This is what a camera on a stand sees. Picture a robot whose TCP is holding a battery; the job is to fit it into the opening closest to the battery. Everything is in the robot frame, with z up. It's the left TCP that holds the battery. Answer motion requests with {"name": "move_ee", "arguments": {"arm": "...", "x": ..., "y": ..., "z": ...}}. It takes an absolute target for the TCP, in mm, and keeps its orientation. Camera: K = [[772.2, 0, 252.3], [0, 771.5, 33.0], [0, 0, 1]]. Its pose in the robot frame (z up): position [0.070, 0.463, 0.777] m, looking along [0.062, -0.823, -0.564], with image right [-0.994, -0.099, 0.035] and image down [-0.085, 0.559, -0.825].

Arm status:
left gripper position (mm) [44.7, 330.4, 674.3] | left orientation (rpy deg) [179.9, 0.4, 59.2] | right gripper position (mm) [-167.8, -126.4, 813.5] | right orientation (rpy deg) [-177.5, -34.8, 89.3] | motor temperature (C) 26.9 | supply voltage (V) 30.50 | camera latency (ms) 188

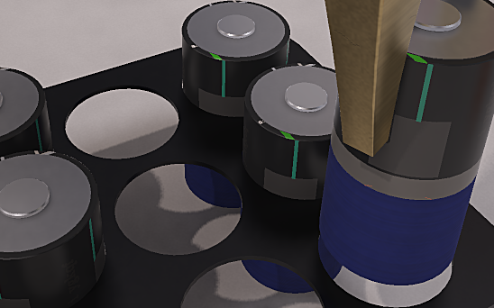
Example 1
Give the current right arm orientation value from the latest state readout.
[-177.5, -34.8, 89.3]

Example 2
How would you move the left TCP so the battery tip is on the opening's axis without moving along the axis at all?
{"name": "move_ee", "arguments": {"arm": "left", "x": 44.1, "y": 329.5, "z": 674.3}}

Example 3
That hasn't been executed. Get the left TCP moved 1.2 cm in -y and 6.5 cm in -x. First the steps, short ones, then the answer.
Now at [44.7, 330.4, 674.3]
Move by [-65.0, -12.0, 0.0]
x: 44.7 - 65.0 = -20.3
y: 330.4 - 12.0 = 318.4
z: 674.3 + 0.0 = 674.3
=> {"name": "move_ee", "arguments": {"arm": "left", "x": -20.3, "y": 318.4, "z": 674.3}}
